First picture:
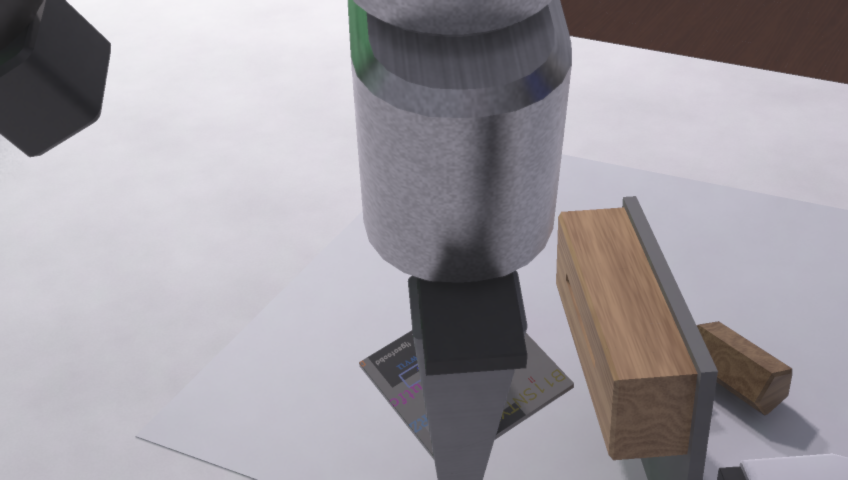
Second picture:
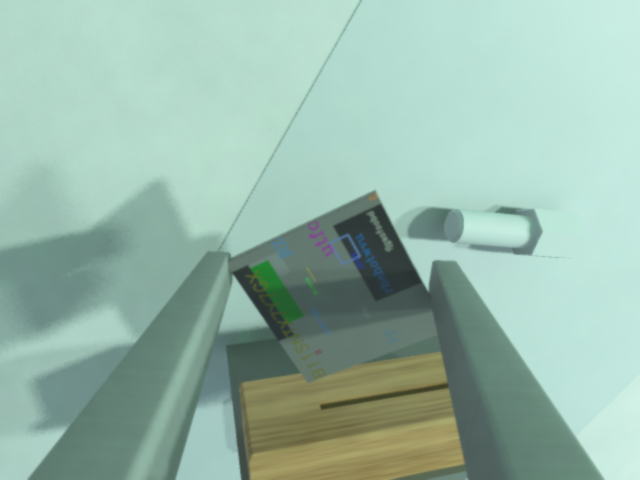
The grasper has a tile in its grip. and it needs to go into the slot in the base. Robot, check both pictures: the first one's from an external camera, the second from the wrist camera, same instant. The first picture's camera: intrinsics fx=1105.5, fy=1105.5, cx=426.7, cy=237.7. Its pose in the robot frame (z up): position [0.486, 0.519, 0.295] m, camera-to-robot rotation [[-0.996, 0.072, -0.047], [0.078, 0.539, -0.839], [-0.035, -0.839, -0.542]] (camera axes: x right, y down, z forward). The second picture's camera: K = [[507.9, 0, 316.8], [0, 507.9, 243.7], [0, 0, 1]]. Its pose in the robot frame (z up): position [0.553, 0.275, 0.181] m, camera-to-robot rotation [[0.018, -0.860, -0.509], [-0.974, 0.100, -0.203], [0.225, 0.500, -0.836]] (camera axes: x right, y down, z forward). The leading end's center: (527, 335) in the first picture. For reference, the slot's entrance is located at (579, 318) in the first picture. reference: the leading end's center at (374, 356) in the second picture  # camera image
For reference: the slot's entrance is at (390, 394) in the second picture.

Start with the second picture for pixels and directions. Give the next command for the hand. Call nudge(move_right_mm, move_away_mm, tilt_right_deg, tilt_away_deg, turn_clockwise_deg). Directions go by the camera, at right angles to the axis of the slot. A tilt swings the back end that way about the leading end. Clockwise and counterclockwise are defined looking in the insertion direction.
nudge(6.7, 3.1, 30, 0, -16)

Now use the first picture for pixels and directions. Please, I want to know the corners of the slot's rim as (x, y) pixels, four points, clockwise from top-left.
(566, 272), (595, 361), (594, 369), (566, 280)

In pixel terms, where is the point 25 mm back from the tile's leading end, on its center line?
(466, 373)

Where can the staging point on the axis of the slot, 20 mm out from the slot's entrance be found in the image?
(521, 322)

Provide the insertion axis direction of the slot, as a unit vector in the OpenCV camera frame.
[1.00, -0.07, 0.05]

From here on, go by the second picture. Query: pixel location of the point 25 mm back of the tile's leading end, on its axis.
(339, 297)

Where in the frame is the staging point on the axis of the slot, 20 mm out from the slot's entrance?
(396, 350)

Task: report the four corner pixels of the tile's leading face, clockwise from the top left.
(308, 378), (446, 326), (447, 331), (307, 383)

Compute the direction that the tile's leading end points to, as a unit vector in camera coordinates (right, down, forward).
[0.47, 0.80, 0.37]

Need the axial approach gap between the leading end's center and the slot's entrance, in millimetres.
19

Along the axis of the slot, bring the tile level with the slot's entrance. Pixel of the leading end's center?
(370, 397)

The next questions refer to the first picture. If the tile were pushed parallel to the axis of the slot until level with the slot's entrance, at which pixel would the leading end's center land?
(583, 331)

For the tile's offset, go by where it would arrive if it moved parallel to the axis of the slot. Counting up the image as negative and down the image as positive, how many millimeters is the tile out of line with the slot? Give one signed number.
+4 mm

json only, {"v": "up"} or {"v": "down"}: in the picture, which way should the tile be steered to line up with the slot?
{"v": "up"}
